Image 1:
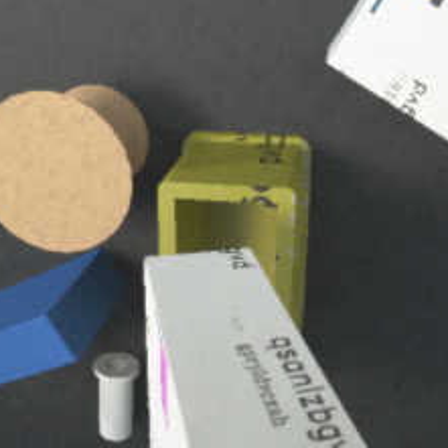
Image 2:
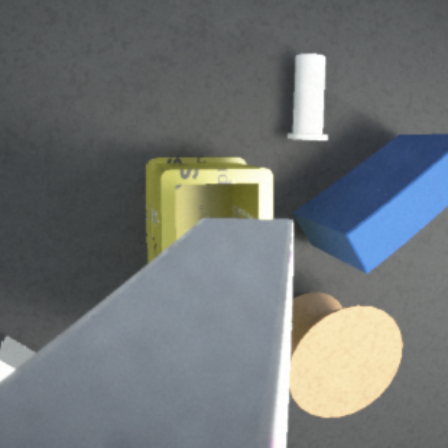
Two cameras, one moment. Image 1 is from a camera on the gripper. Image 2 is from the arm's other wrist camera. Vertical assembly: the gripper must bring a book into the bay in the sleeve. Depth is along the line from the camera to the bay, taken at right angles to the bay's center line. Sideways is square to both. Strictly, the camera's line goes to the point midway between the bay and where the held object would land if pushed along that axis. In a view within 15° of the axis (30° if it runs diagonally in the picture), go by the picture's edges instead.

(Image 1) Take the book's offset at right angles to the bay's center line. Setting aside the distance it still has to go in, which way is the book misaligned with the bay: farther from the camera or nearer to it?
Nearer

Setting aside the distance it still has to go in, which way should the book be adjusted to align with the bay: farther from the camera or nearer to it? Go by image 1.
Farther

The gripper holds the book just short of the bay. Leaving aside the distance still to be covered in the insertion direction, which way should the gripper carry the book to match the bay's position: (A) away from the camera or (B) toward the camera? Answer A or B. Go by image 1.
A

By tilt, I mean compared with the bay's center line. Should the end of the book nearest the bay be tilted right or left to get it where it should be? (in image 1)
right

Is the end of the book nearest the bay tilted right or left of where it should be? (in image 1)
left

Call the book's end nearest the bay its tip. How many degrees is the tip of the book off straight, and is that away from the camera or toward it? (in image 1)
6°, away from the camera

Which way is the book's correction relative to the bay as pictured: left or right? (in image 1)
Right

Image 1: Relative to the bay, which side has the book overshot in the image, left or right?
Left
